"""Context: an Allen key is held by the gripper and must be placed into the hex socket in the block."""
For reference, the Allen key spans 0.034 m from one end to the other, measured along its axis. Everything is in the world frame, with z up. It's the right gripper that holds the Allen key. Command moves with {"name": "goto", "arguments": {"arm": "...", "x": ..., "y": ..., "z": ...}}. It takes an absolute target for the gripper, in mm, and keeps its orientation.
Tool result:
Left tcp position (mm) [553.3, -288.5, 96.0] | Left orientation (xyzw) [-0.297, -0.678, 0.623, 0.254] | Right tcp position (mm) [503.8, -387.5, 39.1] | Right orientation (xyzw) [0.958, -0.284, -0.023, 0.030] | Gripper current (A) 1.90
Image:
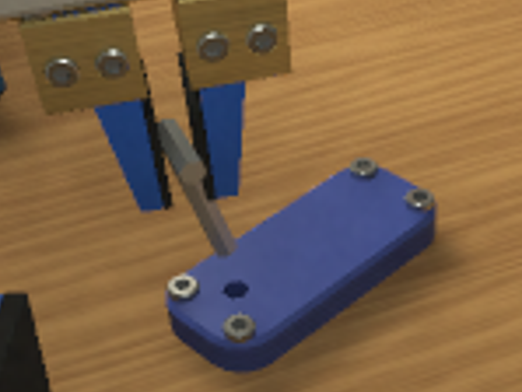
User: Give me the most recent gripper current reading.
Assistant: 1.90 A

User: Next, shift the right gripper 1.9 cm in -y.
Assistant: {"name": "goto", "arguments": {"arm": "right", "x": 503.8, "y": -406.5, "z": 39.1}}

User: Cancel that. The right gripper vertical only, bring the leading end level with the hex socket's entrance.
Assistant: {"name": "goto", "arguments": {"arm": "right", "x": 503.8, "y": -387.5, "z": 28.7}}
